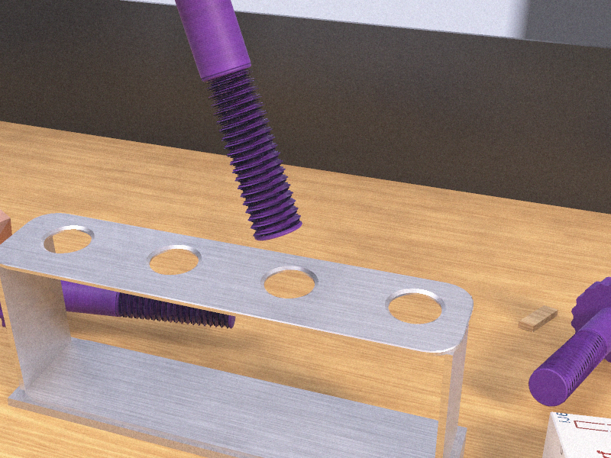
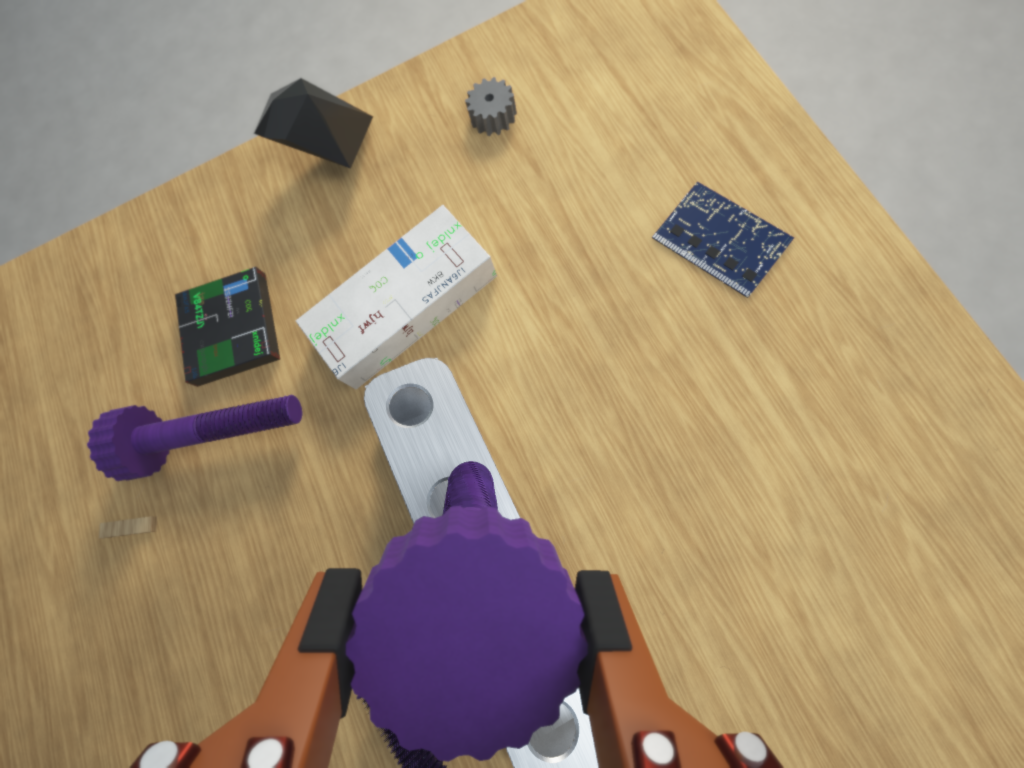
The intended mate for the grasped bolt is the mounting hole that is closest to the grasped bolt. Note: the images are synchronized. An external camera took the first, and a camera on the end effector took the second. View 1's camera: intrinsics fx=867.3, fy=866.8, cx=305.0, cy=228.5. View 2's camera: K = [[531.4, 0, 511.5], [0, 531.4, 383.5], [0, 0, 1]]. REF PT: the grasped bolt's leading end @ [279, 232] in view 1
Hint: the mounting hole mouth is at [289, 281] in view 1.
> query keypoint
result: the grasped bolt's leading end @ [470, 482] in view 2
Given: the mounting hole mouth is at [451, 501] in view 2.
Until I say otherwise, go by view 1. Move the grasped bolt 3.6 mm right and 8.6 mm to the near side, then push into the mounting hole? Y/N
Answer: No. That move goes the wrong way. Tilt the grasped bolt's rear end 16.4° right and 19.3° to the near side, pivoting on its tip. Move the grasped bolt 3.6 mm right and 8.6 mm to the far side. Then guide it straight in.
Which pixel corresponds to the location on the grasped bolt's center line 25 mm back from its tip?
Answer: [258, 170]
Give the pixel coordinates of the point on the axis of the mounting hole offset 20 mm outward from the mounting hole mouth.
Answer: [288, 239]
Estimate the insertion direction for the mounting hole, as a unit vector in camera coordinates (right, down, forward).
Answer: [0.01, 0.86, 0.51]
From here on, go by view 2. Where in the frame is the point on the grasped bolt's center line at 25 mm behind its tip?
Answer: [470, 500]
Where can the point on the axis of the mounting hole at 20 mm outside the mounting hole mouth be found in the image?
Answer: [451, 494]
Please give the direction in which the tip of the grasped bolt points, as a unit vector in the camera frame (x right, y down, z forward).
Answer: [-0.07, -0.08, 0.99]
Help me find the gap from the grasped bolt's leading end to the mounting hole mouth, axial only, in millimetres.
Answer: 28.8 mm
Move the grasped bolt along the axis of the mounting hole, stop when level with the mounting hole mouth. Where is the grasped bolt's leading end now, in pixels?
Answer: [469, 493]
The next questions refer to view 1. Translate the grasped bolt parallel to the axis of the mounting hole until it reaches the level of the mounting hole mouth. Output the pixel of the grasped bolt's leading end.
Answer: [280, 293]
